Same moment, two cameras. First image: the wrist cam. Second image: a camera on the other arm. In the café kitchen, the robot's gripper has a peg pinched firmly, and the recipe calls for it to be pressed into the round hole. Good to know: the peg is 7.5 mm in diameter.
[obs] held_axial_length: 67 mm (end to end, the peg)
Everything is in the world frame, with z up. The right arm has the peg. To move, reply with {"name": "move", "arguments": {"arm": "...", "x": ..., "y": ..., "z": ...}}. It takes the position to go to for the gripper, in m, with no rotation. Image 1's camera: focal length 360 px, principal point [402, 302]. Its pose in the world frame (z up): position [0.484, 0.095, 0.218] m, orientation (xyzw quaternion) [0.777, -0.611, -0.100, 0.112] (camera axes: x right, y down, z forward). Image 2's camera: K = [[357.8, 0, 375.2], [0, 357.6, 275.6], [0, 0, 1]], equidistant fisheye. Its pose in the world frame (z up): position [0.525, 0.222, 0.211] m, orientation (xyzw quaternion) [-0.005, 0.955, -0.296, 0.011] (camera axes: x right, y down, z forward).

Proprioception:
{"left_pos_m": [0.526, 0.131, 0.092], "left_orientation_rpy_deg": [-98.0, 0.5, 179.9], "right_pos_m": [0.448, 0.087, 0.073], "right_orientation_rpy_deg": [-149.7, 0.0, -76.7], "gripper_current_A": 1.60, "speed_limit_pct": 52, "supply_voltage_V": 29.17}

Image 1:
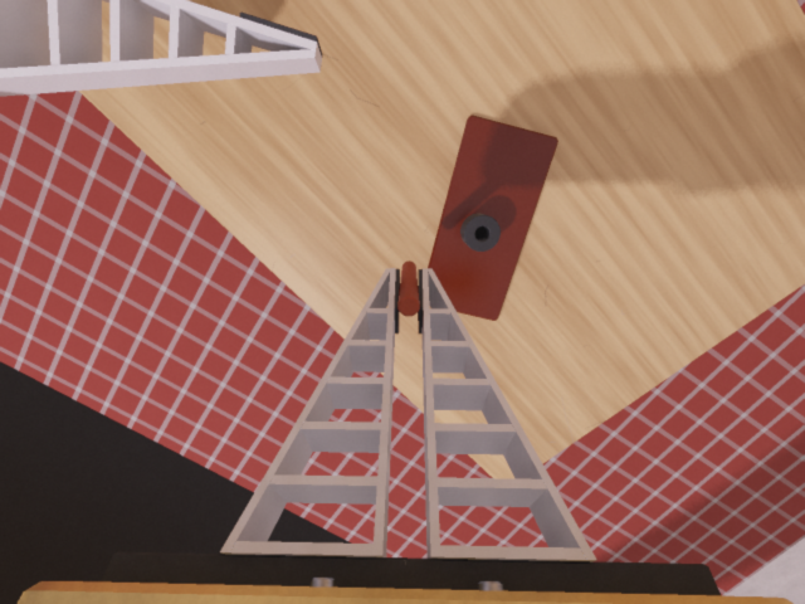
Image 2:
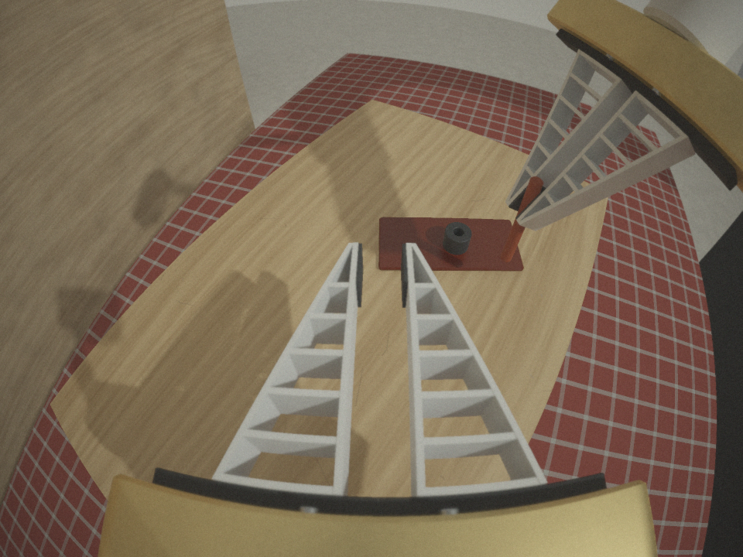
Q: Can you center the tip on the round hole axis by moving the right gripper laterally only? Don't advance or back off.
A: {"name": "move", "arguments": {"arm": "right", "x": 0.473, "y": 0.052, "z": 0.073}}
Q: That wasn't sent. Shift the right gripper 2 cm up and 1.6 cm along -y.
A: {"name": "move", "arguments": {"arm": "right", "x": 0.448, "y": 0.071, "z": 0.093}}
